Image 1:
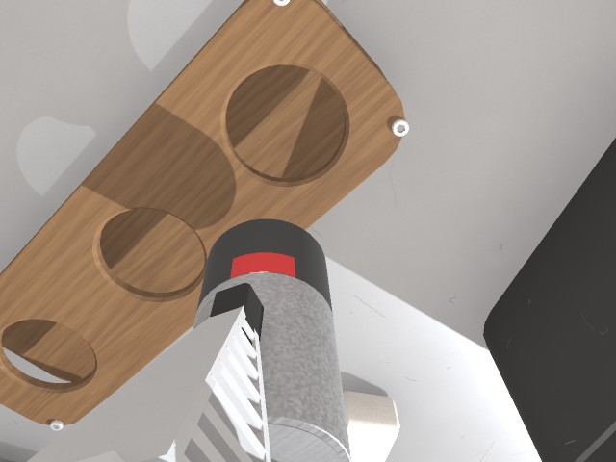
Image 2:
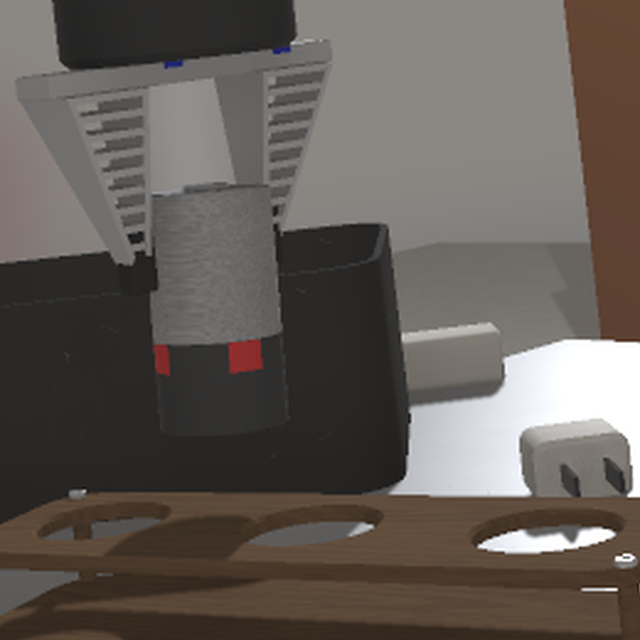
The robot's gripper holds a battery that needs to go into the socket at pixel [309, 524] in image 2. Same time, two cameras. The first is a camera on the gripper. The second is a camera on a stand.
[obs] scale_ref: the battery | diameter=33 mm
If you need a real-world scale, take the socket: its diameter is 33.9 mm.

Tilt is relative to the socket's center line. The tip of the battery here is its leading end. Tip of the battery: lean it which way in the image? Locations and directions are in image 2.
Right
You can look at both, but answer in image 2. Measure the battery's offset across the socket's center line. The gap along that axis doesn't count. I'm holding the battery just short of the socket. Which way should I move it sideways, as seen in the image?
Right.
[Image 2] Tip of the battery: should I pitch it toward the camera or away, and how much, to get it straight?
Away, 2°
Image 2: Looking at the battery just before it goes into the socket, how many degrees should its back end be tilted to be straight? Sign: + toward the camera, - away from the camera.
+2°
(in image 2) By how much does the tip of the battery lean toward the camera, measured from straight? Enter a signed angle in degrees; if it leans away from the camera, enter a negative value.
2°
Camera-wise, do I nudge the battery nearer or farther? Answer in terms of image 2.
nearer
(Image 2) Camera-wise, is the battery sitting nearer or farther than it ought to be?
farther
